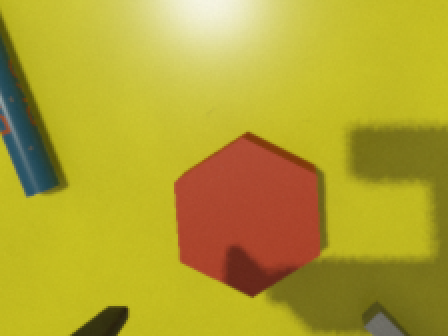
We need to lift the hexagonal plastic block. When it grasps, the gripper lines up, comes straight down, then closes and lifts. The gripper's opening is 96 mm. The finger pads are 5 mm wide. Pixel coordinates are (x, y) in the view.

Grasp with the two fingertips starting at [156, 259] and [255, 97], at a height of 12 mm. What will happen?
It slips out as the fingers close.
